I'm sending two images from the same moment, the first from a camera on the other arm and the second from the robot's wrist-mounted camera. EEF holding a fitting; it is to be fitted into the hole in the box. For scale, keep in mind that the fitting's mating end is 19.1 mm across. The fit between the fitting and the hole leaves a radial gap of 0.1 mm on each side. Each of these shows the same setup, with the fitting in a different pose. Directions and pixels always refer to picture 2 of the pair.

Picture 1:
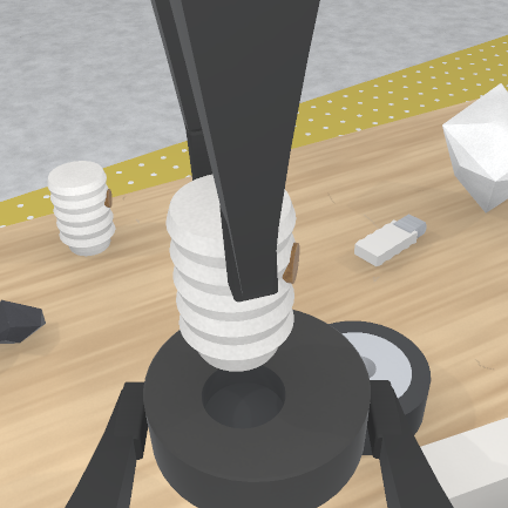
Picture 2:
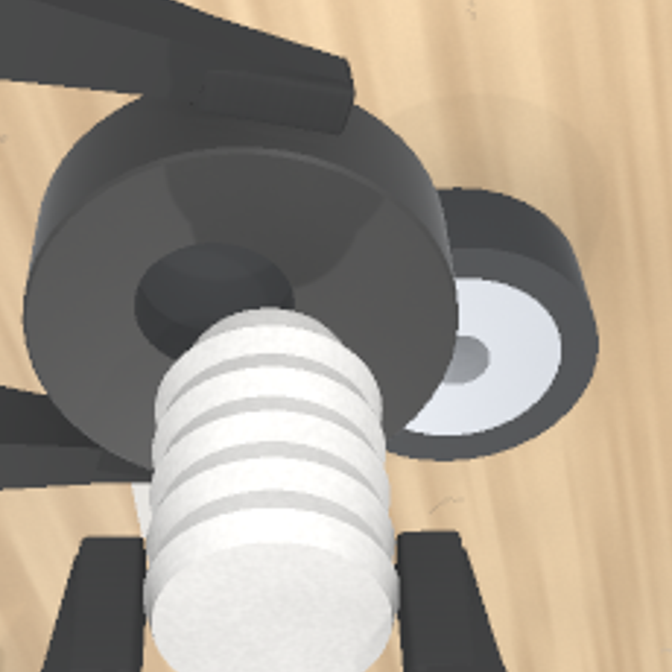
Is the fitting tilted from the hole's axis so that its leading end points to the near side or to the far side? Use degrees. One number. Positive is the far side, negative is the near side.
0
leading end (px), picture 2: (267, 370)

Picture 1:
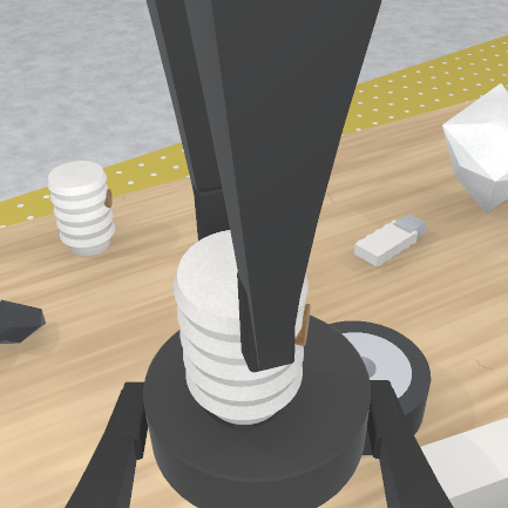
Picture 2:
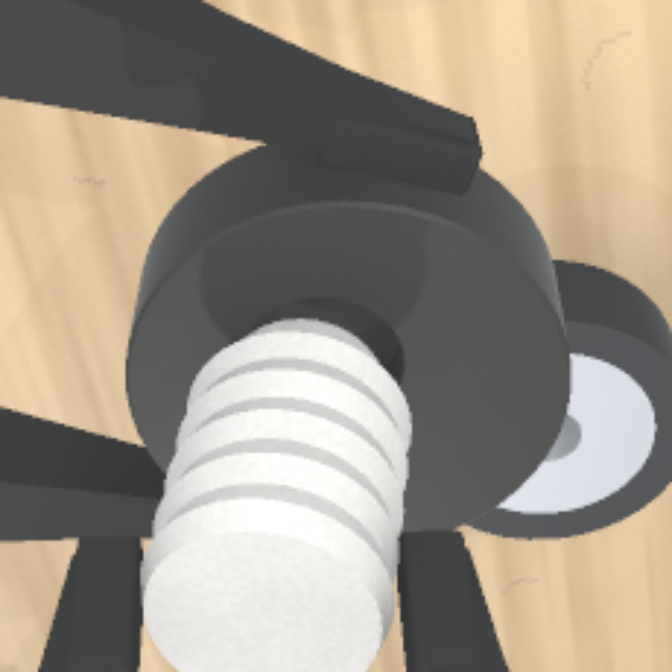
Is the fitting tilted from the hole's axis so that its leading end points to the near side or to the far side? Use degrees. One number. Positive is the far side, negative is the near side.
1
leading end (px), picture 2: (305, 383)

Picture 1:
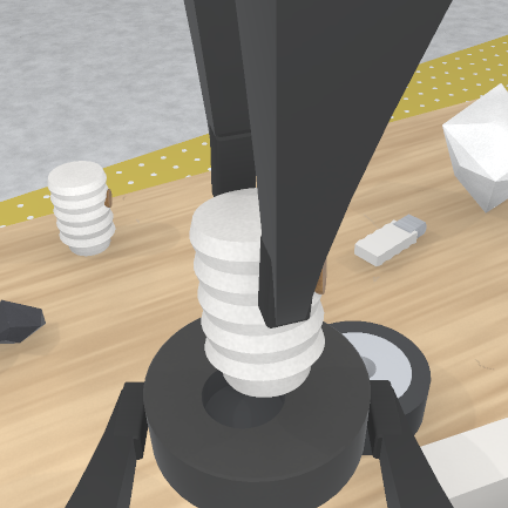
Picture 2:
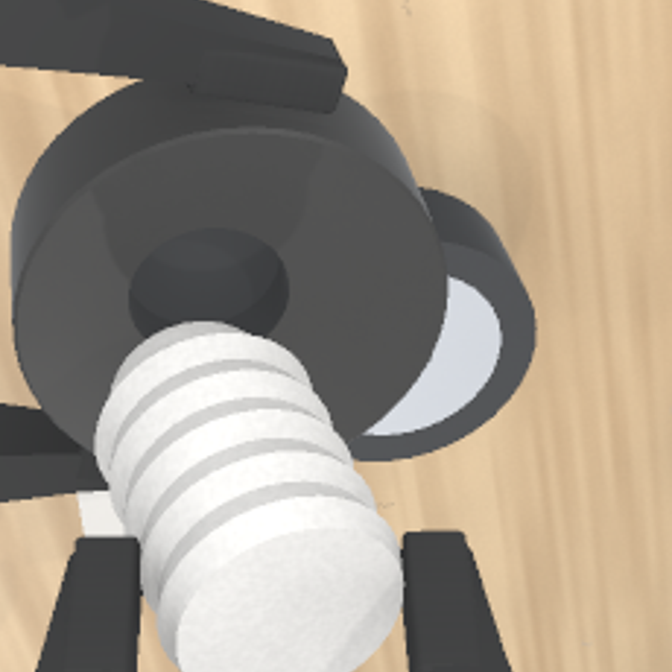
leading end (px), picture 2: (188, 386)

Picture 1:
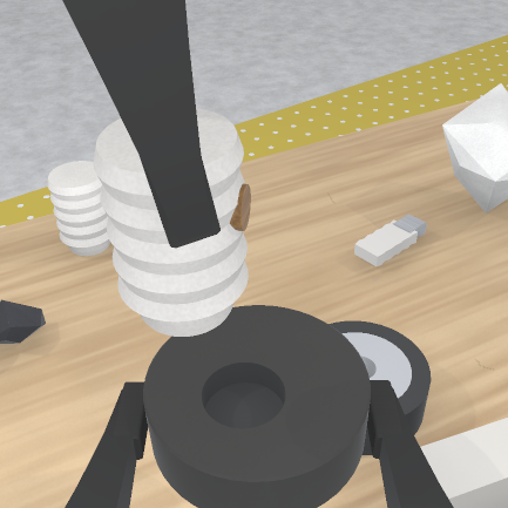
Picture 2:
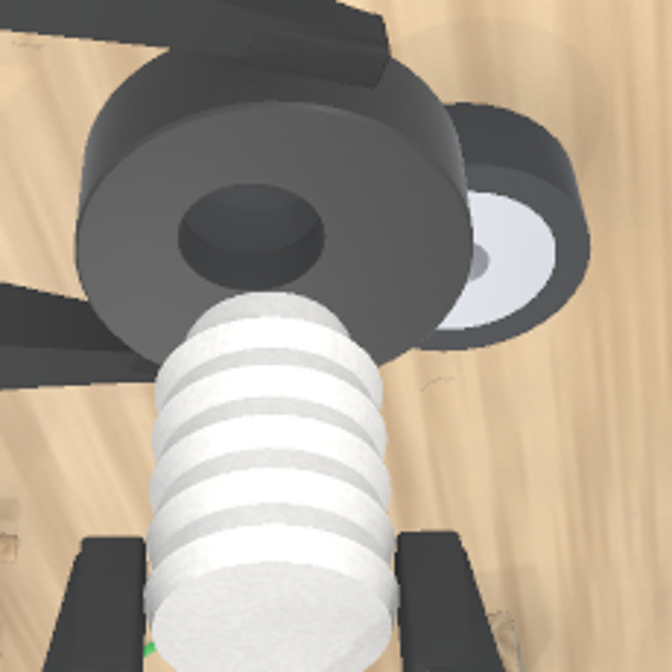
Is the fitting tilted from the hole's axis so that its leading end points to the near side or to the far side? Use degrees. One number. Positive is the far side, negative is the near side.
0
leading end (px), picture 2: (268, 347)

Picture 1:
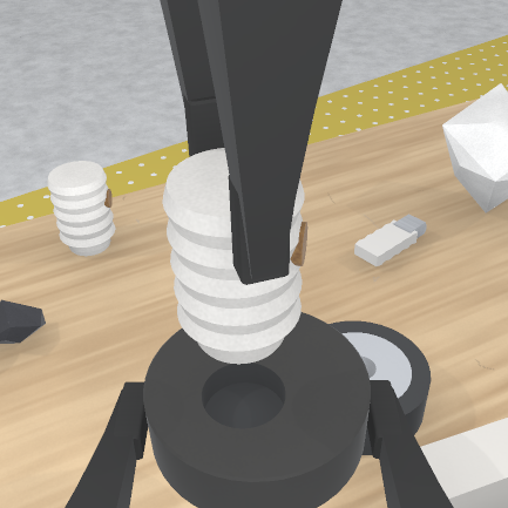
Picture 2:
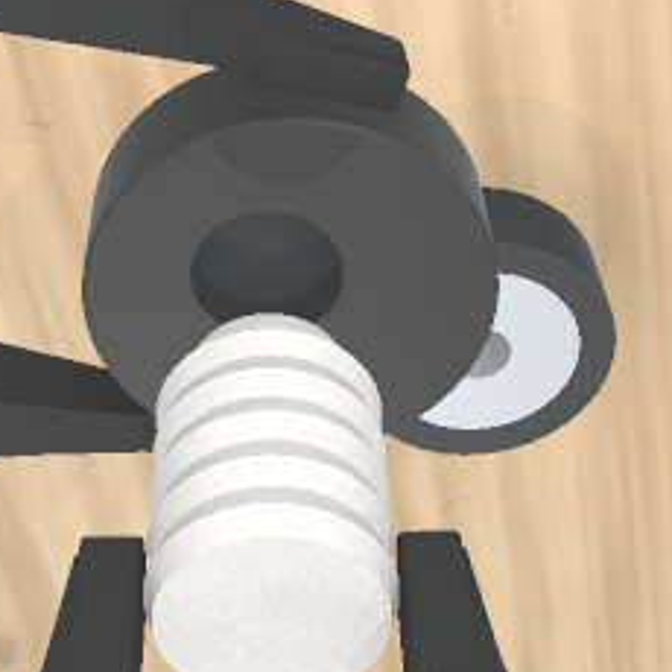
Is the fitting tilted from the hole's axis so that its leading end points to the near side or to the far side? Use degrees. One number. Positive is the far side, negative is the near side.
0
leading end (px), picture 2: (268, 376)
